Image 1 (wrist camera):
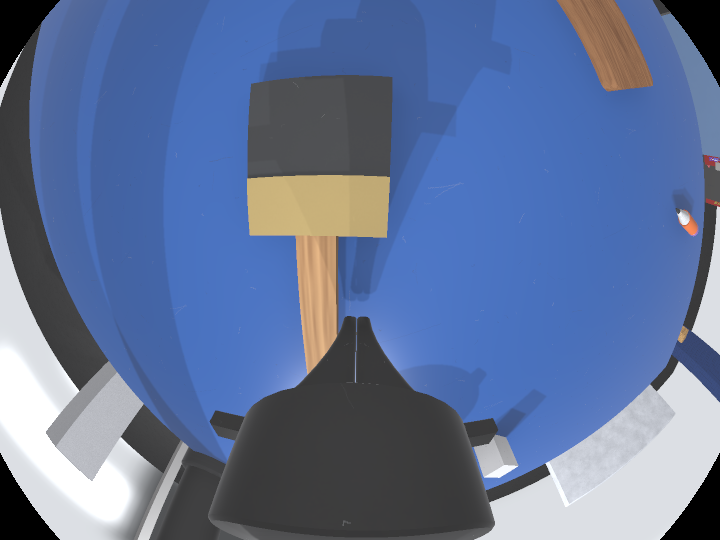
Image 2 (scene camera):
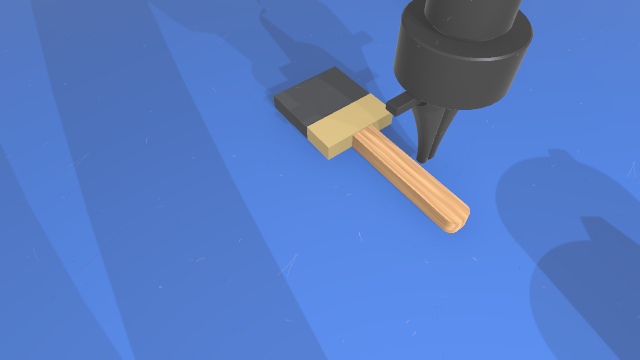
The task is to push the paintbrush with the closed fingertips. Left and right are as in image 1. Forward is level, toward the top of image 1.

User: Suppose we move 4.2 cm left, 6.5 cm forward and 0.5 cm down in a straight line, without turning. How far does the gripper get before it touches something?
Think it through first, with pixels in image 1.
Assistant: Path of the gripper's tip: [356, 321] to [267, 193]
Height above the table: 0.8 cm to 0.4 cm
After 0.6 cm, a finger hits the paintbrush at [335, 313].
Answer: About 0.6 cm
